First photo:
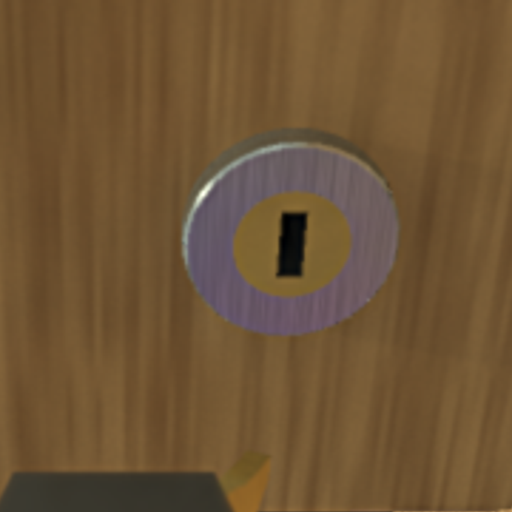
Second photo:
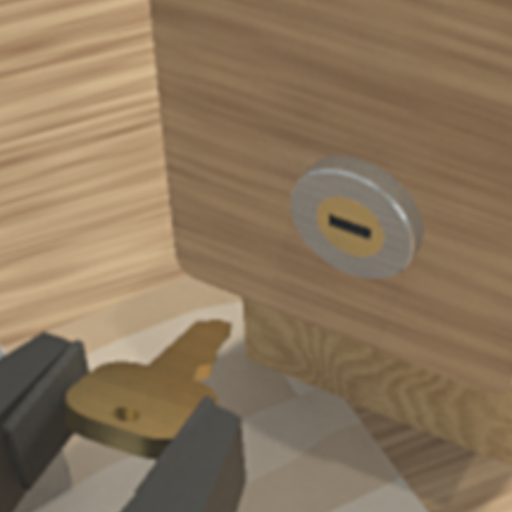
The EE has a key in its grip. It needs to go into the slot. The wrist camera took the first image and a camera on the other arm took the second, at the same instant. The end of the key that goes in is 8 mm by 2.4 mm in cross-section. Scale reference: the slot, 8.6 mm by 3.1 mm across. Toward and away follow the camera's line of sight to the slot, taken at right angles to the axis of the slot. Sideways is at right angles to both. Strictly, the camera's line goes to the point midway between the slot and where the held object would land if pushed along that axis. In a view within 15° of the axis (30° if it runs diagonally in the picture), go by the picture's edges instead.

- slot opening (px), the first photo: [291, 245]
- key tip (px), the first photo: [258, 463]
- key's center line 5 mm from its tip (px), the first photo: [239, 486]
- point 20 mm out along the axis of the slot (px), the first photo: [312, 333]
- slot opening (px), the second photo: [350, 227]
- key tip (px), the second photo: [224, 327]
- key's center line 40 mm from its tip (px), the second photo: [119, 430]
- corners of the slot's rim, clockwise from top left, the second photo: [329, 213], [371, 228], [370, 240], [329, 225]
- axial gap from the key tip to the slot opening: 37.2 mm
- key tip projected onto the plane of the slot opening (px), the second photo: [329, 191]
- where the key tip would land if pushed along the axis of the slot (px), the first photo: [231, 277]
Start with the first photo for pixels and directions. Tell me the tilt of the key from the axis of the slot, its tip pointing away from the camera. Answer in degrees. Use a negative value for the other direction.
14
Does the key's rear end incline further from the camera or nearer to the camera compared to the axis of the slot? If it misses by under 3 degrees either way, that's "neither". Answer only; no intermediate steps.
nearer
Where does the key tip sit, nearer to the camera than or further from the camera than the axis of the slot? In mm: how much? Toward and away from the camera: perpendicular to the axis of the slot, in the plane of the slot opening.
further, 2.7 mm
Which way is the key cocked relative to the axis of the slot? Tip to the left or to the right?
right
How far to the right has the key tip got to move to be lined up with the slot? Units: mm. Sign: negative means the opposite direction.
7.7
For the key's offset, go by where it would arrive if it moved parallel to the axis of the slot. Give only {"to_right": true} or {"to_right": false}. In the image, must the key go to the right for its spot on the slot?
{"to_right": true}
